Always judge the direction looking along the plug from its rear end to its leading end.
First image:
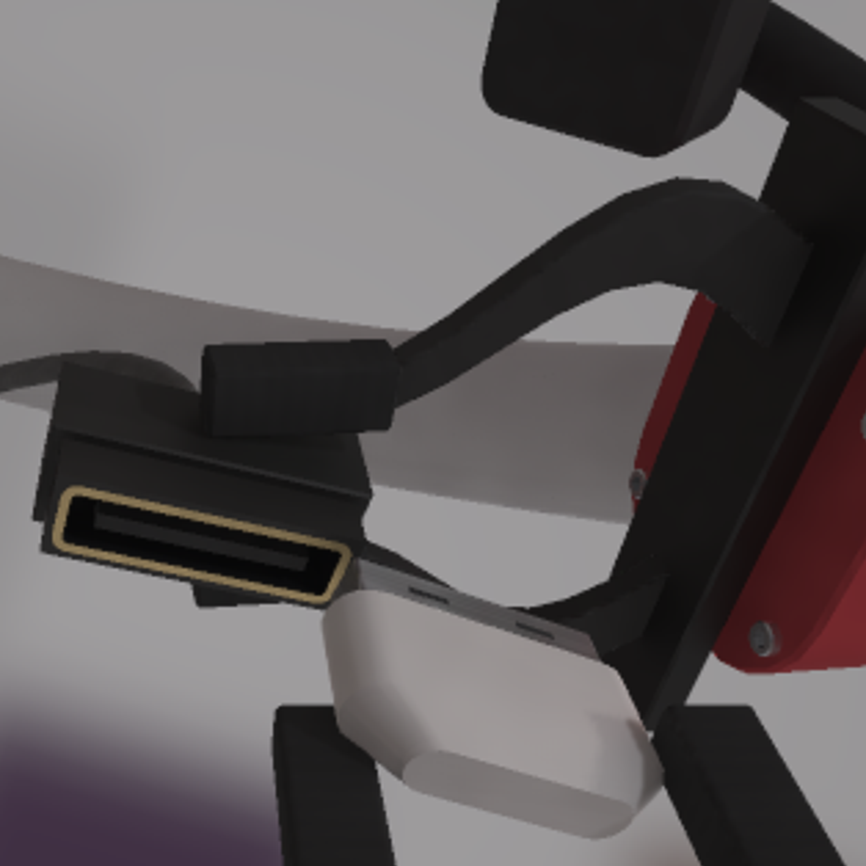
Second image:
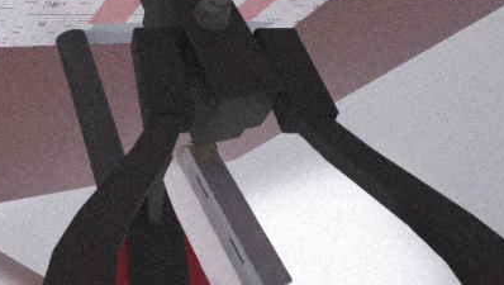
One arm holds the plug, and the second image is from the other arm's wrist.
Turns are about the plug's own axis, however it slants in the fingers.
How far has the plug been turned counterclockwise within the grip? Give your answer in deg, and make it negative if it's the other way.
-21
